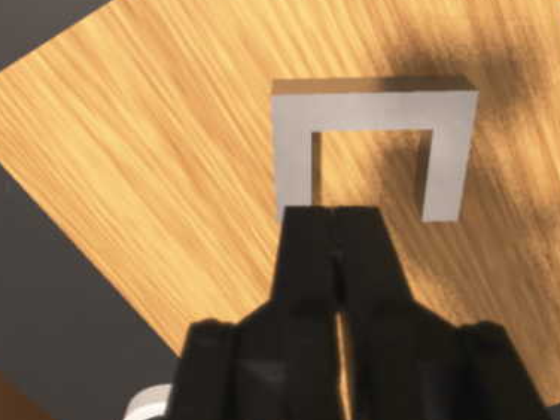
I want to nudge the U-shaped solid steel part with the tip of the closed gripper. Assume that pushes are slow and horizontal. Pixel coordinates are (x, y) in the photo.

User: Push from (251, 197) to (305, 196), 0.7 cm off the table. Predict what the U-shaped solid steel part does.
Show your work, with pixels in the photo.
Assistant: In the photo, it goes mostly right.
The center of mass is at (367, 138). Projected to the push's height, it's at (366, 133).
The push's line passes below the center of mass.
Pushing right, below the center of mass, turns it counterclockwise.
Answer: It slides, and turns counterclockwise by about 15° (seen from above).
